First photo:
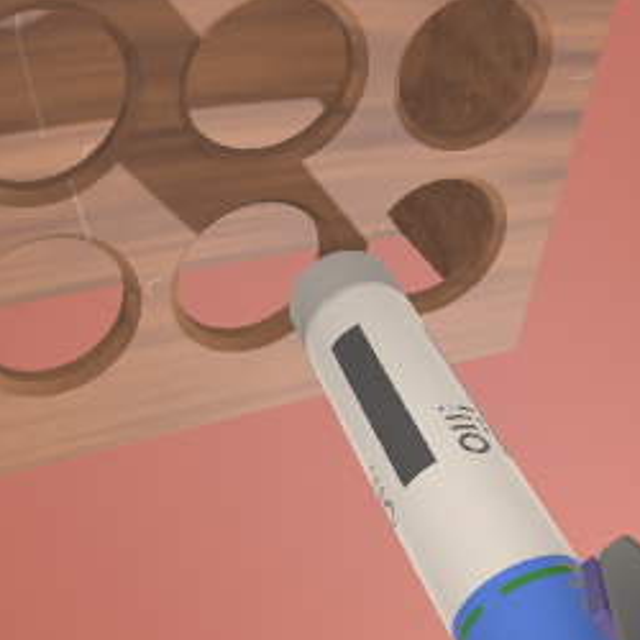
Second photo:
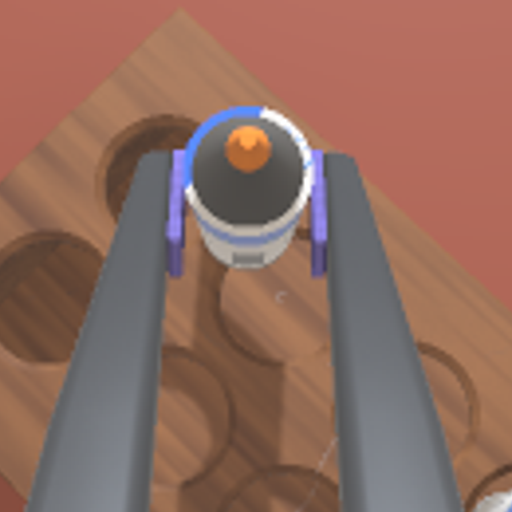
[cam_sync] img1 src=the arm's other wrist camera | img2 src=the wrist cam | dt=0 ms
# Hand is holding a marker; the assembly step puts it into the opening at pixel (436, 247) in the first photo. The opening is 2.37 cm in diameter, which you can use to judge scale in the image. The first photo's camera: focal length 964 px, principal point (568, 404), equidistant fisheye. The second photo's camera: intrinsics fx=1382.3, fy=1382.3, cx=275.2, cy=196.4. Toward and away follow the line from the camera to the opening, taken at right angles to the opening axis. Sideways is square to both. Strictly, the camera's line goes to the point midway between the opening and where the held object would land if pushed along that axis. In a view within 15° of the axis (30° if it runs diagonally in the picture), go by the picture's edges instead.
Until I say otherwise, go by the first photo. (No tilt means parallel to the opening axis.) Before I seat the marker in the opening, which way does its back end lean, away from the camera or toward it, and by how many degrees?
Toward the camera, by 6 degrees.
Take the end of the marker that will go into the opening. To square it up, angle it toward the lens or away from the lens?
Toward the lens
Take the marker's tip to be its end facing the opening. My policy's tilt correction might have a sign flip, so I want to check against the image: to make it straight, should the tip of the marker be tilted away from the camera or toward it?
The tip should be tilted toward the camera.
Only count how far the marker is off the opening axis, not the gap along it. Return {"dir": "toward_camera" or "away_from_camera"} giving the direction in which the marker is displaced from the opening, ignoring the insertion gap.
{"dir": "toward_camera"}
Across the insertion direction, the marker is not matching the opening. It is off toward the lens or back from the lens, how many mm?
Toward the lens, 7 mm.
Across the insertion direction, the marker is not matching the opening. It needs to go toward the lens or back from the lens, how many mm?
Back from the lens, 7 mm.
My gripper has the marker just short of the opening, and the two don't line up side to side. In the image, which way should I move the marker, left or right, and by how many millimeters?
Right, 16 mm
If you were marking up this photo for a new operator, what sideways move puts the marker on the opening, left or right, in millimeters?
Right, 16 mm
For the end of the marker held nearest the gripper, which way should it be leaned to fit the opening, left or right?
right
